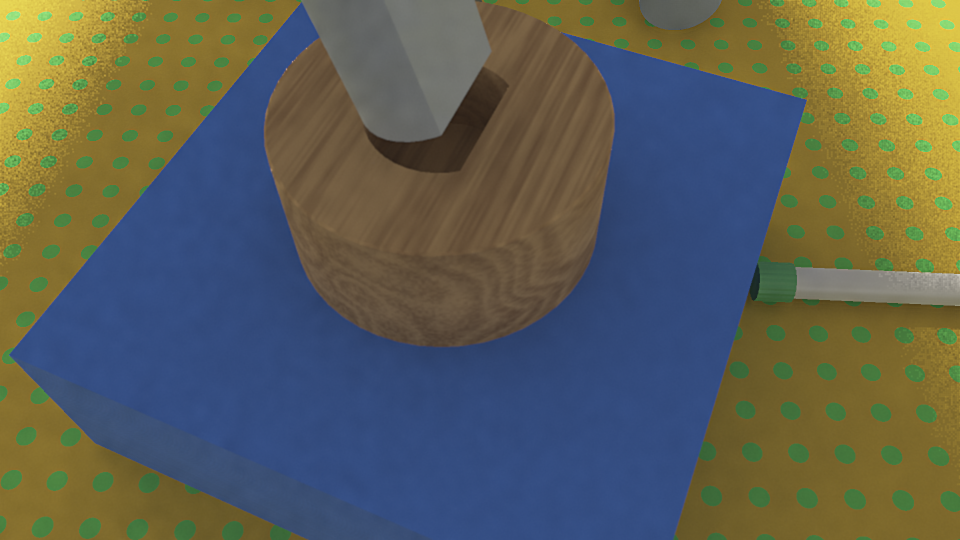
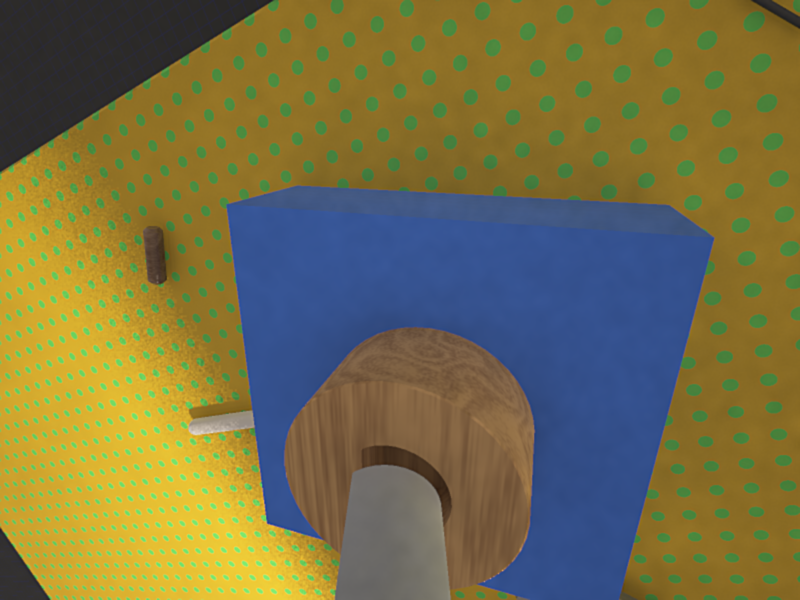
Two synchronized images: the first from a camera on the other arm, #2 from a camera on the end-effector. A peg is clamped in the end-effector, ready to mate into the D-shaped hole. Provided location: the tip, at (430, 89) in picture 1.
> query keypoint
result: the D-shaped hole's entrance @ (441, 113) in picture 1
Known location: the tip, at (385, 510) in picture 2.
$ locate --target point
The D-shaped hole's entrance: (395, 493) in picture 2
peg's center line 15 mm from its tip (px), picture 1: (408, 35)
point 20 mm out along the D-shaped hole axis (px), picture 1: (437, 49)
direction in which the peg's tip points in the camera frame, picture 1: [0.28, 0.62, 0.74]
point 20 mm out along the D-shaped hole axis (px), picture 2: (374, 542)
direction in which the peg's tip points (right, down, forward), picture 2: [0.02, -0.35, 0.94]
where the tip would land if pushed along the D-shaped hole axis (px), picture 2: (396, 484)
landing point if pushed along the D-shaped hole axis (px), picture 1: (433, 123)

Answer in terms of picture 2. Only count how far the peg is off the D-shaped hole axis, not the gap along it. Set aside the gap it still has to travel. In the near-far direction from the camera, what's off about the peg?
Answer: It's too near the camera.

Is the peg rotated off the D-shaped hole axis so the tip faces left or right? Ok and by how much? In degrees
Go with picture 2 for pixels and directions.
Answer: 16 deg left

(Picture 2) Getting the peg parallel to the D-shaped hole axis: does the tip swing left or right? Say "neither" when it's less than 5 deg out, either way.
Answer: right

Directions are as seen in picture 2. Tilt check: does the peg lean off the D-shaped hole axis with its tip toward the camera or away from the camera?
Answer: away
